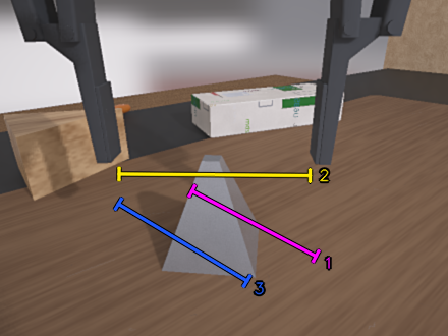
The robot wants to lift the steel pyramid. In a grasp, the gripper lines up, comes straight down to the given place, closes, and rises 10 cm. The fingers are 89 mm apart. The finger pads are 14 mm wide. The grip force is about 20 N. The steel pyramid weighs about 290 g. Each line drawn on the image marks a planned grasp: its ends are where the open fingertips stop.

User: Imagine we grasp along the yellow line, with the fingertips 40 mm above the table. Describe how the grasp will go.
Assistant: It's held firmly, and lifts cleanly.
